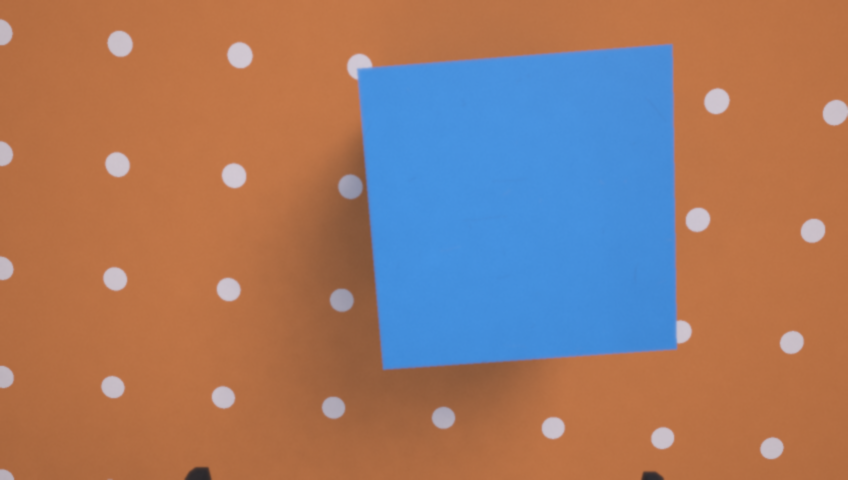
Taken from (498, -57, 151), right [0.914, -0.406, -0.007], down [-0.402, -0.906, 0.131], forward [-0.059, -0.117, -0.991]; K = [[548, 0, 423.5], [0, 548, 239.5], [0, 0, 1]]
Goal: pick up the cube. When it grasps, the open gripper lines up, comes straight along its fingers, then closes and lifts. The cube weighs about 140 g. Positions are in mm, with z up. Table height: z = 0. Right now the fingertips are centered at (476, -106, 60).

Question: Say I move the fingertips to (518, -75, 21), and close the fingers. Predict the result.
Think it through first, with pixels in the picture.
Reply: Open fingertips: (373, 202) and (694, 205)
Their height above the table: 21 mm
Way in: clear.
The fingers overlap it by 36 mm from their tips.
Width at the pads: 54 mm
Once gripped, the pads press on it head-on.
Weight: about 140 g
Center of mass: (501, 203)
The pads can hold that.
Answer: It's held firmly, and lifts cleanly.
